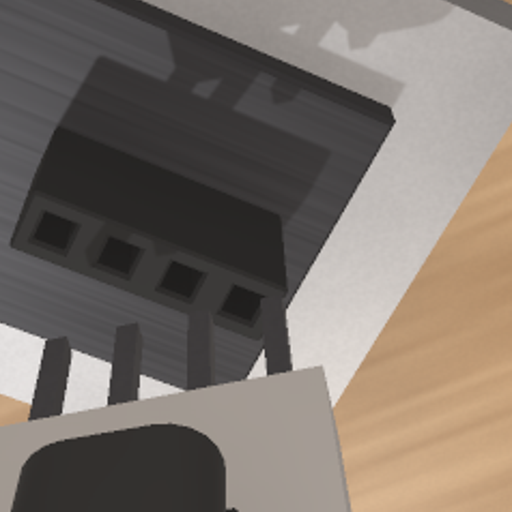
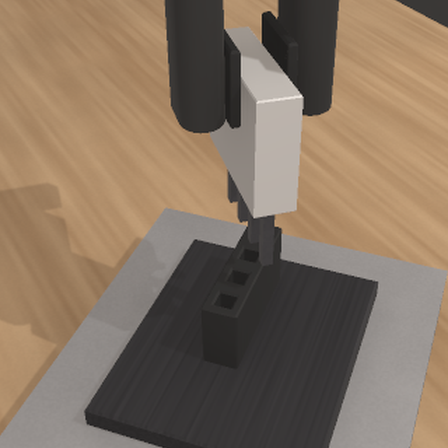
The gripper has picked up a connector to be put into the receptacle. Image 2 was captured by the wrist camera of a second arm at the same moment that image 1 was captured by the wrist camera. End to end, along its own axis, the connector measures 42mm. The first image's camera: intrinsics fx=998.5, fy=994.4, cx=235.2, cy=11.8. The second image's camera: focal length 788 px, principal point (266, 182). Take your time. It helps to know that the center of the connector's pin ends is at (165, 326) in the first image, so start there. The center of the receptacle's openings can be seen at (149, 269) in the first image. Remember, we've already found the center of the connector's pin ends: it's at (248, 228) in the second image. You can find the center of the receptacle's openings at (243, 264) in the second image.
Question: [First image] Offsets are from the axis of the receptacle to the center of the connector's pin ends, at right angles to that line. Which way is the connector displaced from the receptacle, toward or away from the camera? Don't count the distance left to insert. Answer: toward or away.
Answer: away

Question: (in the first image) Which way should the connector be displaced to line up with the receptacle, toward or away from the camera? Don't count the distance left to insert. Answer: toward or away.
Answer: toward

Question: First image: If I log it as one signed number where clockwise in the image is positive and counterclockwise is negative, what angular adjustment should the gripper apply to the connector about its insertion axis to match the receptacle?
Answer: 37°

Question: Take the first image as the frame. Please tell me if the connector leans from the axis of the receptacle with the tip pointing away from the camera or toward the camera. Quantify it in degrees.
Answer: 1 deg toward

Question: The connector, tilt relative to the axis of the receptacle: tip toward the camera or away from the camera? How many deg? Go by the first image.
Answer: 1 deg toward

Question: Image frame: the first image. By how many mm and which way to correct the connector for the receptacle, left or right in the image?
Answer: 2.4 mm left

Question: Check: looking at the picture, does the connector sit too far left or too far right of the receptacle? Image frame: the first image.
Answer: Too far right
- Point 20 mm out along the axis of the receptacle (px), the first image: (135, 389)
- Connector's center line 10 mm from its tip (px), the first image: (162, 391)
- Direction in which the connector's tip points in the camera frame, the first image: [-0.03, -0.36, 0.93]
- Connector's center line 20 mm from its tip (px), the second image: (250, 153)
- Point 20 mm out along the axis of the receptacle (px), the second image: (244, 194)
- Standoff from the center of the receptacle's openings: 8.7 mm
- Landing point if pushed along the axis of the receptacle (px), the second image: (248, 257)
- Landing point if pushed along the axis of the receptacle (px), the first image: (169, 279)
